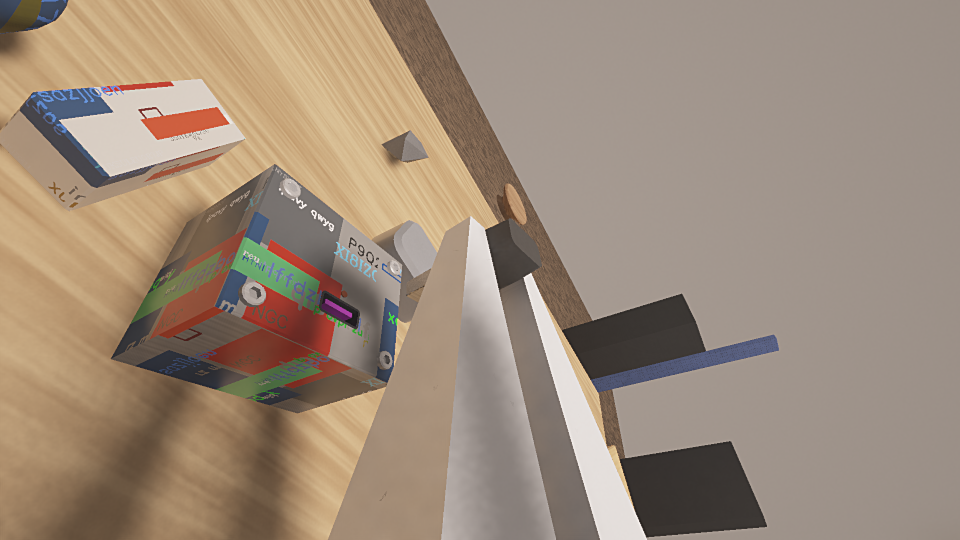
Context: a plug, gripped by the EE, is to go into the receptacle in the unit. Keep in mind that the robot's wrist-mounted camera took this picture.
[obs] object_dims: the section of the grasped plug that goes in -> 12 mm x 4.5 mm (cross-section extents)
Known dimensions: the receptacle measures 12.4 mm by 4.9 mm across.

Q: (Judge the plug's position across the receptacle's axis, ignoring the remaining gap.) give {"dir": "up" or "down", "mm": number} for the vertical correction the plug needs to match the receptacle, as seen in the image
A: {"dir": "up", "mm": 5.3}
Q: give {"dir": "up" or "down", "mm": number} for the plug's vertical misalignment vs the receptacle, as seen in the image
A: {"dir": "down", "mm": 5.3}
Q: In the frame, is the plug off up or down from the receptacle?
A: down
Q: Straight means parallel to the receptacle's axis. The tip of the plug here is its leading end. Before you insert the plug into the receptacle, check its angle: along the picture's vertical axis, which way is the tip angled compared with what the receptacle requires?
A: Down
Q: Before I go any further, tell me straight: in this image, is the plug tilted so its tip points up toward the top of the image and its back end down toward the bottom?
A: No
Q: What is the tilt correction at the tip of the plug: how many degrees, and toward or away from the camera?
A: 4° toward the camera
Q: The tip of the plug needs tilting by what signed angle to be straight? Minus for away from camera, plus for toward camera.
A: +4°
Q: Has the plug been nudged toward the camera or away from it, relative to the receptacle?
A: Away from it
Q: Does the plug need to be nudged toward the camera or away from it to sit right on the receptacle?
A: Toward it
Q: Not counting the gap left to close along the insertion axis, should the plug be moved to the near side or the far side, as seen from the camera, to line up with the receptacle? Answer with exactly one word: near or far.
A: near
